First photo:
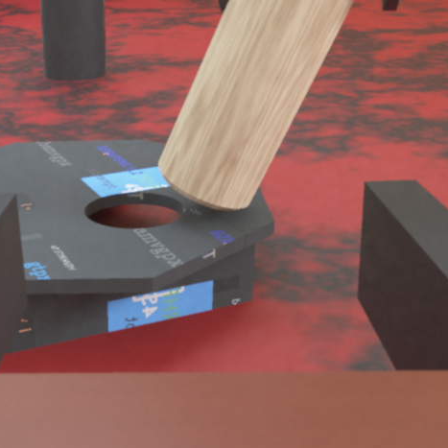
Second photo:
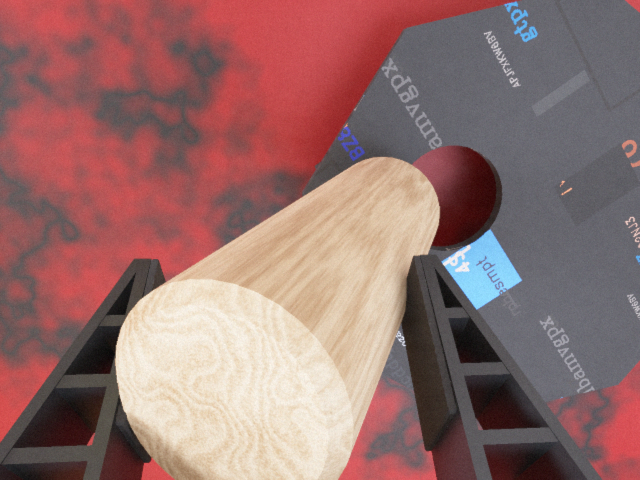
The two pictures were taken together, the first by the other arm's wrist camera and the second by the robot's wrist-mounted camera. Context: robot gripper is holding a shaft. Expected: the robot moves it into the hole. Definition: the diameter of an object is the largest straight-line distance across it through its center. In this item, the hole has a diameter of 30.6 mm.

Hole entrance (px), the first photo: (134, 209)
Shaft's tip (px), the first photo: (201, 187)
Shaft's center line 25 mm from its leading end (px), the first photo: (238, 110)
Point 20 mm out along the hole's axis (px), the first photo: (133, 145)
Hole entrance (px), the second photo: (449, 199)
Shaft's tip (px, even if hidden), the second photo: (384, 210)
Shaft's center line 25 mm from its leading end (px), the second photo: (361, 238)
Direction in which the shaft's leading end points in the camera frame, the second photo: [0.32, -0.30, 0.90]
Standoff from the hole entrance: 7.9 mm
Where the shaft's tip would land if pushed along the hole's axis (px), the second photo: (379, 203)
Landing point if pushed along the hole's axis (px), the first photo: (200, 212)

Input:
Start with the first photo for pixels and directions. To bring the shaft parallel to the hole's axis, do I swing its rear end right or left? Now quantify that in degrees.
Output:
Left, 22°

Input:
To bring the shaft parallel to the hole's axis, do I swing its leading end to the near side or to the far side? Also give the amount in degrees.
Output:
Near side, 3°

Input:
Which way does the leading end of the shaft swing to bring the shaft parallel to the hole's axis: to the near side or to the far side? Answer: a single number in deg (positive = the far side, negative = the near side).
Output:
-3

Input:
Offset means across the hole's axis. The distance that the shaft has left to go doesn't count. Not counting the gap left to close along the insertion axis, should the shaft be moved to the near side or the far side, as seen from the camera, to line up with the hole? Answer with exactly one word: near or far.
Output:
far

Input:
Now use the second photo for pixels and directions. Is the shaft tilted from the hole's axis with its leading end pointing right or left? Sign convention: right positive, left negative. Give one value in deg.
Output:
23

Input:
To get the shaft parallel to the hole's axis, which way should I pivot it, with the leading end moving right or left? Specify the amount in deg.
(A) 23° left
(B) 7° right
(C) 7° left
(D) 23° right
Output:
A
